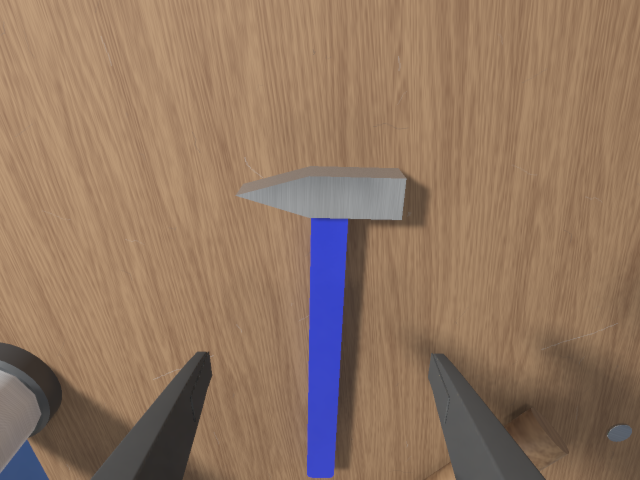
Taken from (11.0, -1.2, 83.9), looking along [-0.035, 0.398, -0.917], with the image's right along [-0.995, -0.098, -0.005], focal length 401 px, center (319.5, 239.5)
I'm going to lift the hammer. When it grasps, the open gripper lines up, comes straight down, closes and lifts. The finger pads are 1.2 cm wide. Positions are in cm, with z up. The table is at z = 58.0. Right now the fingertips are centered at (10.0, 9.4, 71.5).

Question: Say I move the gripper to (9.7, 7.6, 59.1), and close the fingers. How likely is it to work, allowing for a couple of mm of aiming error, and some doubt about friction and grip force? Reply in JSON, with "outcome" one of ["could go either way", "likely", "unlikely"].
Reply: {"outcome": "unlikely"}

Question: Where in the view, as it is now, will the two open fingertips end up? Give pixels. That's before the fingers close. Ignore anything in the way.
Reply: (263, 212) and (392, 213)

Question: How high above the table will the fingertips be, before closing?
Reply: 1.1 cm
